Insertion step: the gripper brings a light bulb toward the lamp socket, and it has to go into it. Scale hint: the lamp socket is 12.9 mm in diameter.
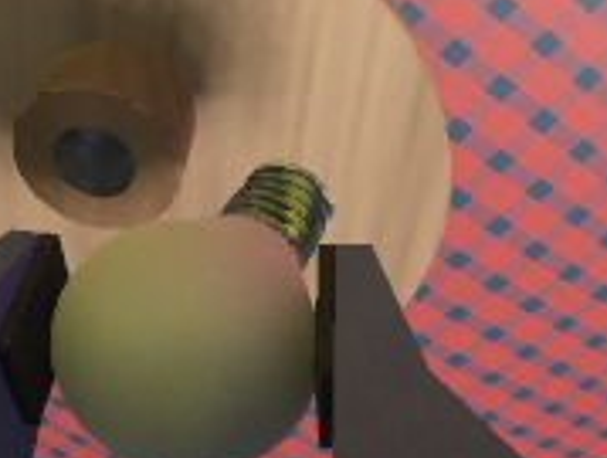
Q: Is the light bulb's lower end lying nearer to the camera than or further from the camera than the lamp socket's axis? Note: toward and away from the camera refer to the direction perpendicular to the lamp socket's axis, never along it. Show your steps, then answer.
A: Leading end at (290, 198), lamp socket at (93, 163)
Gap along the axis ≈ 13.9 mm
Pushed straight in, it lands at (295, 138)
Its miss has a component of 81.6 px nearer to the camera
Scale that way ≈ 5.6 px/mm
Offset = 81.6 / 5.6 = 14.6 mm
Answer: nearer
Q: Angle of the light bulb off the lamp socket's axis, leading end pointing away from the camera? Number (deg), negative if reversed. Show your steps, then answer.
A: If it were straight, the light bulb would be seen about 38° from end-on
It's seen about 44° from end-on
Its rear end leans 44 - 38 = 6° further from the camera, so its leading end points nearer to the camera
Answer: -6
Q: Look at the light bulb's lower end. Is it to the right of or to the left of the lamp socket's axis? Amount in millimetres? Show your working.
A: Leading end at (290, 198), lamp socket at (93, 163)
Gap along the axis ≈ 13.9 mm
Pushed straight in, it lands at (295, 138)
Its miss has a component of 188.4 px to the right
Scale that way ≈ 7.06 px/mm
Offset = 188.4 / 7.06 = 26.7 mm
Answer: 26.7 mm right
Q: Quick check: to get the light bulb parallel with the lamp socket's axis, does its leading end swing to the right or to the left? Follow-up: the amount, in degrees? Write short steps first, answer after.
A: Leading end at (290, 198)
30 mm back along its center line: (174, 364)
If it were straight, that would be at (276, 381)
The difference has a component of 99.1 px to the left
At about 10.48 px/mm, that's 99.1 / 10.48 = 9.5 mm
Its rear end leans asin(9.5 / 30) = 18° that way, so its leading end points to the right
Answer: 18 degrees left
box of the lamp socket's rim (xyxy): [52, 126, 135, 197]
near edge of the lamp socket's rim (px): (100, 129)
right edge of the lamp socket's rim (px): (135, 176)
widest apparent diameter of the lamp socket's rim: 88 px
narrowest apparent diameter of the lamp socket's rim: 66 px
